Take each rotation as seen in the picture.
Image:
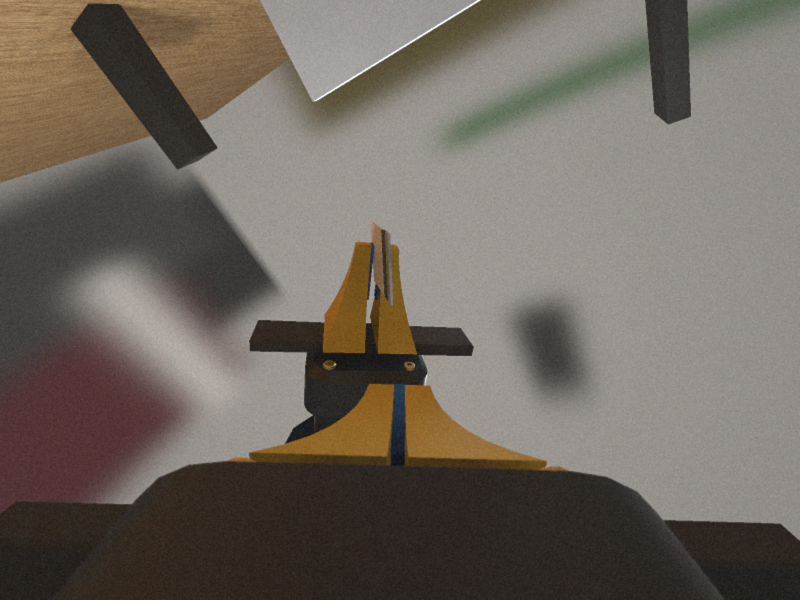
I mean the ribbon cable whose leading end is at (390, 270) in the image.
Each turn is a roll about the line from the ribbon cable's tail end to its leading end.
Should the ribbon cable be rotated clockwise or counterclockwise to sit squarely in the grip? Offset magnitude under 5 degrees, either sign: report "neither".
Clockwise

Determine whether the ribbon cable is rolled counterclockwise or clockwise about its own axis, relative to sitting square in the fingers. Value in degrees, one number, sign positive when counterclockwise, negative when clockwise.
9
